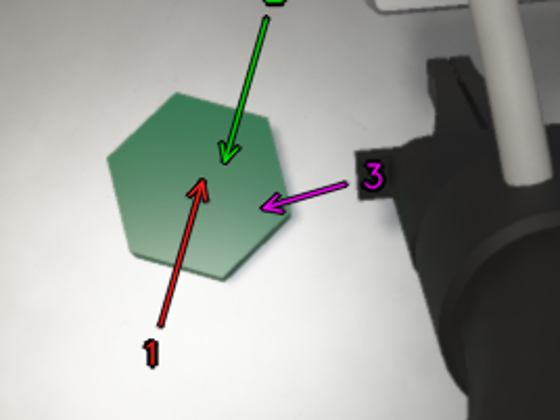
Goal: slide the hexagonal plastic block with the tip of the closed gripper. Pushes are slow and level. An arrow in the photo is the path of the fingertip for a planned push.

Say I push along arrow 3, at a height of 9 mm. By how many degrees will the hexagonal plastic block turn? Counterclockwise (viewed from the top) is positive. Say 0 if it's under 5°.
-14
